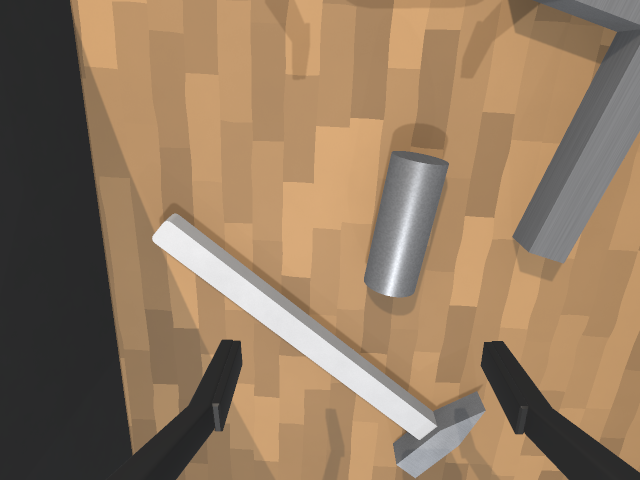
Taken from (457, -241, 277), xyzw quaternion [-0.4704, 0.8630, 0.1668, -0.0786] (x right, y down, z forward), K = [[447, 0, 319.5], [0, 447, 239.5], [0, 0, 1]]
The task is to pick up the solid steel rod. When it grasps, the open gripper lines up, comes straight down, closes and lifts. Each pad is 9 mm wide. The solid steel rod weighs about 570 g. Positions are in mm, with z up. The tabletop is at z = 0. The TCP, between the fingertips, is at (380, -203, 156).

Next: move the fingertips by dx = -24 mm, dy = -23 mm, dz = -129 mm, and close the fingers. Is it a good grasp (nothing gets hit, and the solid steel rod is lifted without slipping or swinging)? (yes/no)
no

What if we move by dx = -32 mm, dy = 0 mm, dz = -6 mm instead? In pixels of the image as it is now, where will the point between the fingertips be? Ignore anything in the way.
(406, 406)

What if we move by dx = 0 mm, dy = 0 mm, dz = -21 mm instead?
(357, 318)
